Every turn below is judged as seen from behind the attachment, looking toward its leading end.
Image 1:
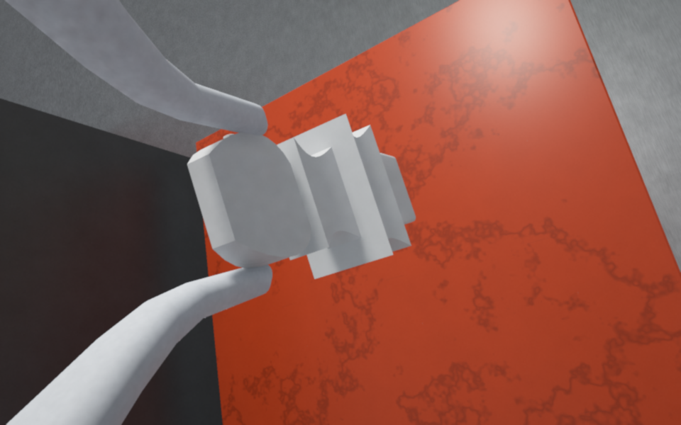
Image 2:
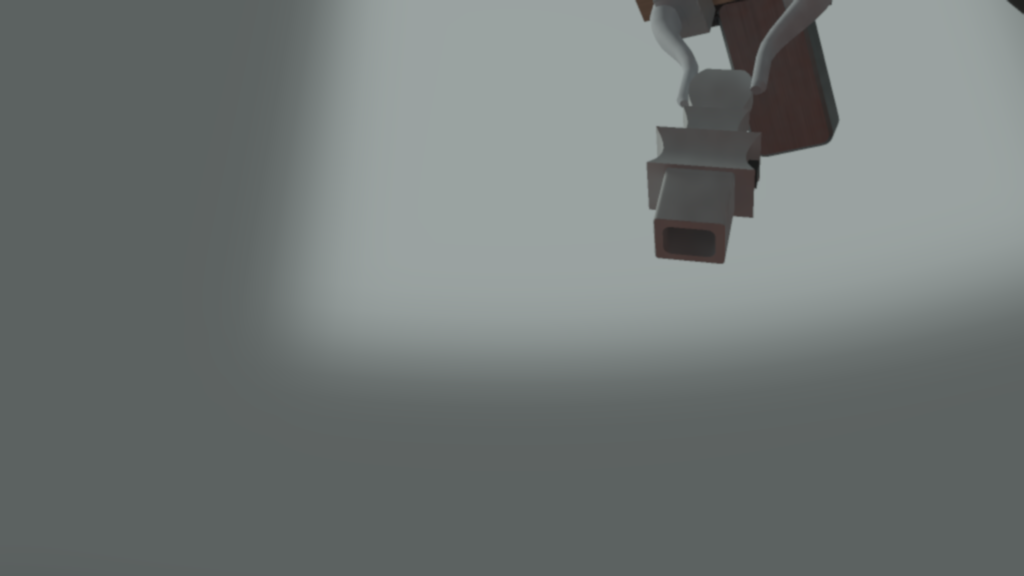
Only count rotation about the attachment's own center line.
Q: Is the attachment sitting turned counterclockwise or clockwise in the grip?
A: Counterclockwise

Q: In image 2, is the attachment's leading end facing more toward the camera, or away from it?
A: Toward
